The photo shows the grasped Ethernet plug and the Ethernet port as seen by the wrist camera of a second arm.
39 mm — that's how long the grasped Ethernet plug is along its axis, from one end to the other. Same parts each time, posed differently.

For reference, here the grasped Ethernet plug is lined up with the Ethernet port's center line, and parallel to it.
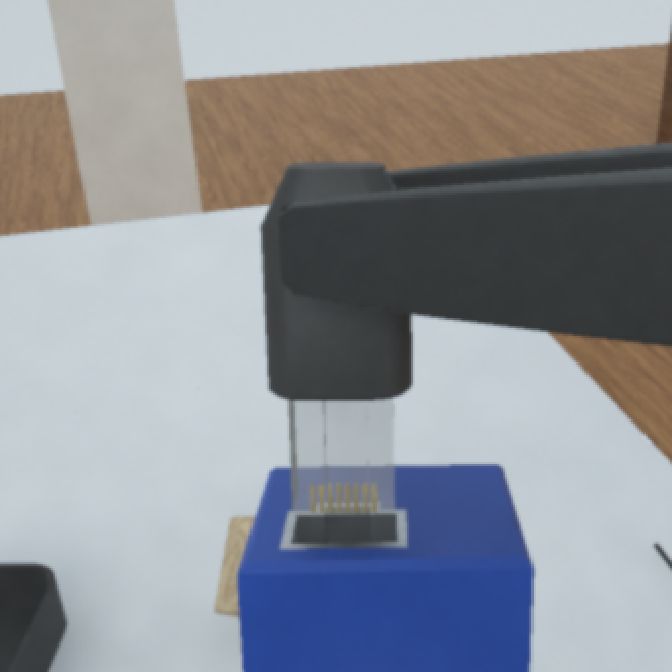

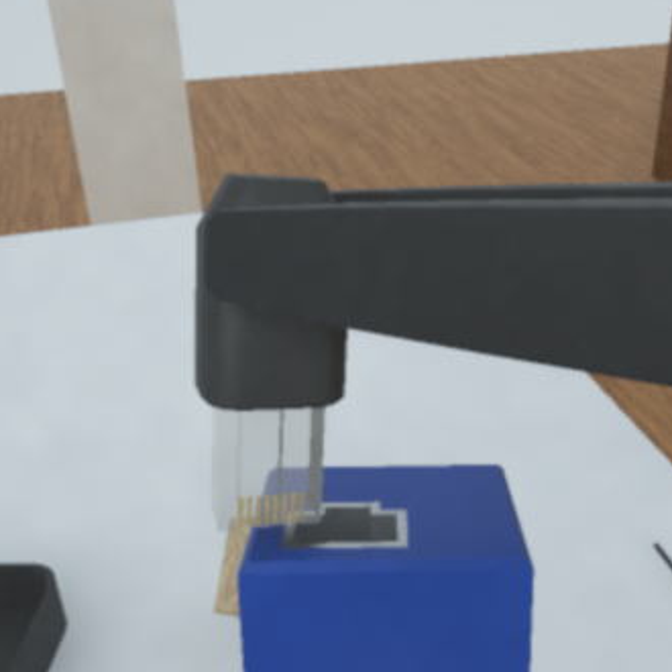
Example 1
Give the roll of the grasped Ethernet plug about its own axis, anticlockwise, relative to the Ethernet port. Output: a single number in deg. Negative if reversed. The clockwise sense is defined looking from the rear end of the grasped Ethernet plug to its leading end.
+18
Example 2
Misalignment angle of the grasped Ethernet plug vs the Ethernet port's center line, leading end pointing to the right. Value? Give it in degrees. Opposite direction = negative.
-4
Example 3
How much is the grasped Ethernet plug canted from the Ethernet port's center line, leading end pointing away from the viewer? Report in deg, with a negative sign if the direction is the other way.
-3
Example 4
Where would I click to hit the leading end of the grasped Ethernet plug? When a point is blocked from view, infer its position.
(265, 516)
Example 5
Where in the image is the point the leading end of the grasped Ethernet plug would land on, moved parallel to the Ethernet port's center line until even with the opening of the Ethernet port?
(266, 532)
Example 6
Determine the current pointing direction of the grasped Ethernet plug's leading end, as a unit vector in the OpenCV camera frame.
[-0.06, 0.97, 0.22]

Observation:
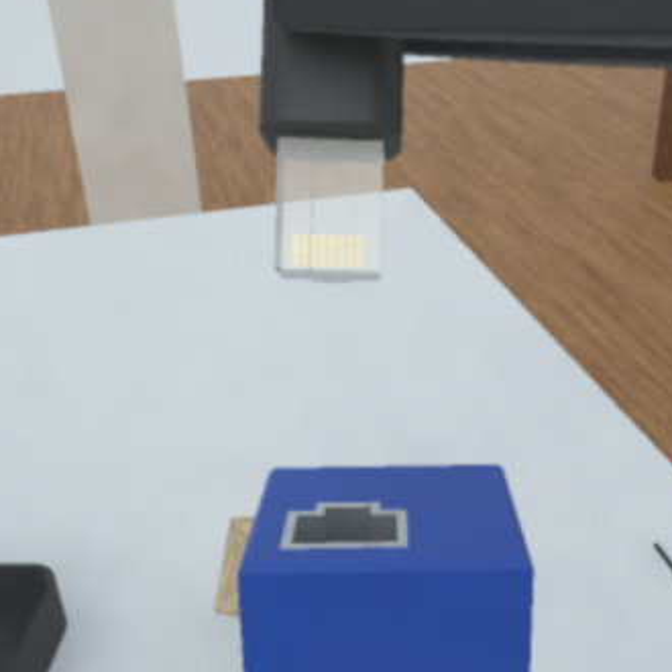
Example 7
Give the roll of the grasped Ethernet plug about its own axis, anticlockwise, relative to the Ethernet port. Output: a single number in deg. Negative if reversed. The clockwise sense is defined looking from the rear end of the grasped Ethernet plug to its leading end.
0
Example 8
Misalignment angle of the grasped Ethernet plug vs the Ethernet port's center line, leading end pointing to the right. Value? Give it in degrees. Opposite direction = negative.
-3
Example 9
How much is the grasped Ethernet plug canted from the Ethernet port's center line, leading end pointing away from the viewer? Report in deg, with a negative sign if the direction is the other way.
-20
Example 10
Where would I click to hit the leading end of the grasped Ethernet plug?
(329, 276)
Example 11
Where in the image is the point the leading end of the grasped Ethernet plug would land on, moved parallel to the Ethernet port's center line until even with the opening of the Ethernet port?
(336, 517)
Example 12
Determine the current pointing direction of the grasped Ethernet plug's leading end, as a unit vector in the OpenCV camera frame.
[-0.02, 1.00, -0.07]

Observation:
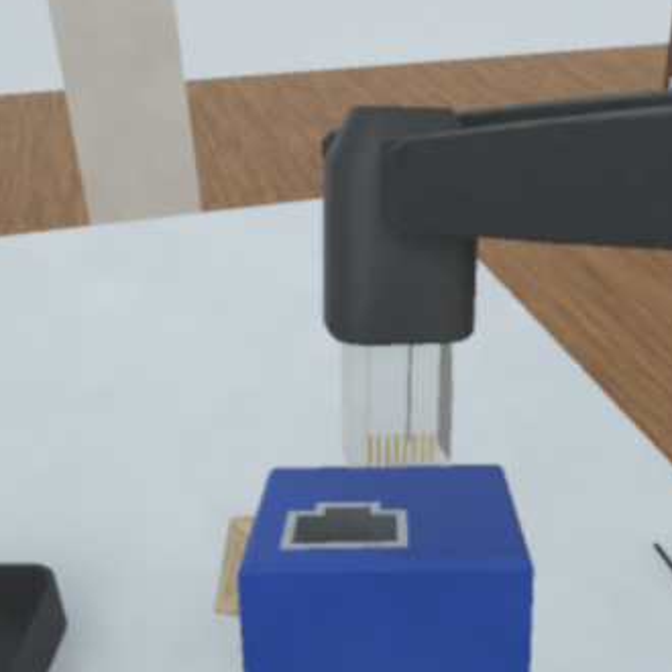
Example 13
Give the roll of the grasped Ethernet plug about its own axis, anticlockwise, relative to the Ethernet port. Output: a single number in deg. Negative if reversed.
+11
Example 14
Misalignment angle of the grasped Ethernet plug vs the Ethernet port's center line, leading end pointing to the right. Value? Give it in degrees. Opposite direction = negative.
-2
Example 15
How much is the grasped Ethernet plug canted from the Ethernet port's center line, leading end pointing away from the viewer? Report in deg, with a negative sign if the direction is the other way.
-2
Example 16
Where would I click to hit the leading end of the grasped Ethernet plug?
(394, 457)
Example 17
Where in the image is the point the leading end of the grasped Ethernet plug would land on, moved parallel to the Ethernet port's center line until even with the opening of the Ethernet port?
(395, 530)
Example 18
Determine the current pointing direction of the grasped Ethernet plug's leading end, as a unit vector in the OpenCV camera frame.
[-0.02, 0.97, 0.24]

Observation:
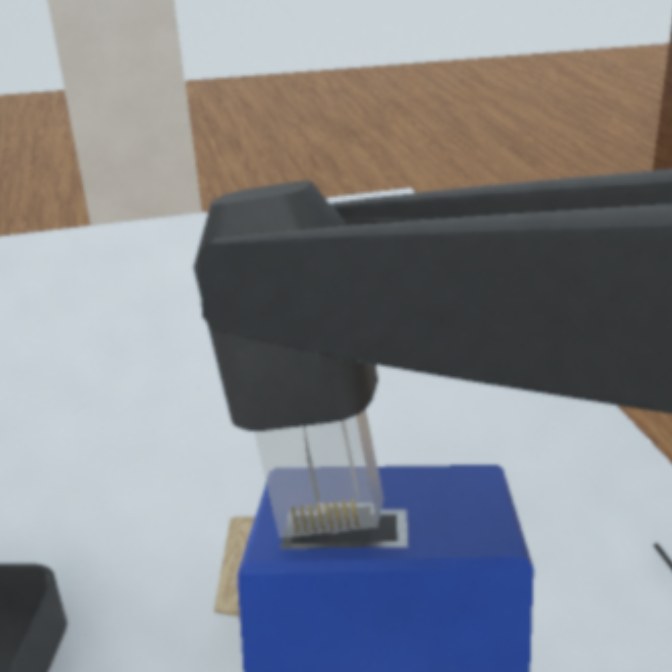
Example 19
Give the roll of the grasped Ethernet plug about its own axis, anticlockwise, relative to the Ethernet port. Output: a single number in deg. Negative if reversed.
-6
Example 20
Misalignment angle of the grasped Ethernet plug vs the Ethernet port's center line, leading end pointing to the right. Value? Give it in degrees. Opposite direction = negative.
+9
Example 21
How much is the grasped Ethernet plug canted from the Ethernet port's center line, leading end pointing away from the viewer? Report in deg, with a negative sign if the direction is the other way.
+2
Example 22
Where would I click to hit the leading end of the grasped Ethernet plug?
(333, 519)
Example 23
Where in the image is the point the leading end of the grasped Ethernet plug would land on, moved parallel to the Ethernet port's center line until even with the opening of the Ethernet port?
(333, 528)
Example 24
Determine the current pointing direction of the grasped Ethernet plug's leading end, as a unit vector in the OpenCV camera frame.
[0.16, 0.93, 0.32]

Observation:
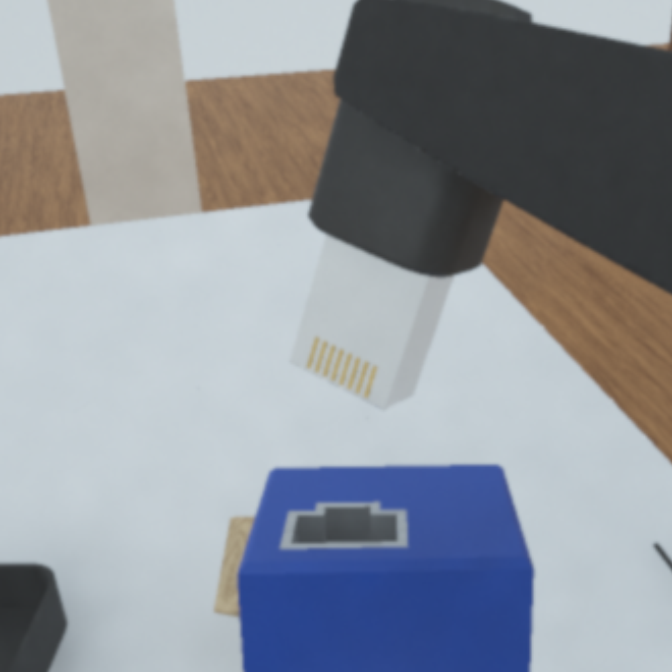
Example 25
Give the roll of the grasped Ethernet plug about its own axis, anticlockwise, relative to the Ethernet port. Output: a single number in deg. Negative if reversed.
-28
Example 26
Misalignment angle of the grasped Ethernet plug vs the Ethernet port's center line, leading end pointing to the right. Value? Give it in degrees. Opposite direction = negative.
-17
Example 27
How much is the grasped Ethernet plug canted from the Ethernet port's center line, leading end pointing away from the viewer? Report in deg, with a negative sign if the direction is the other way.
+6
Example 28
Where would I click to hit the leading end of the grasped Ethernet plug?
(351, 380)
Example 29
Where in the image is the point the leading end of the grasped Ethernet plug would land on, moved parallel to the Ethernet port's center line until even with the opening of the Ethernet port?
(355, 563)
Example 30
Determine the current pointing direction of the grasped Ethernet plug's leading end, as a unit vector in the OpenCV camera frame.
[-0.31, 0.89, 0.33]
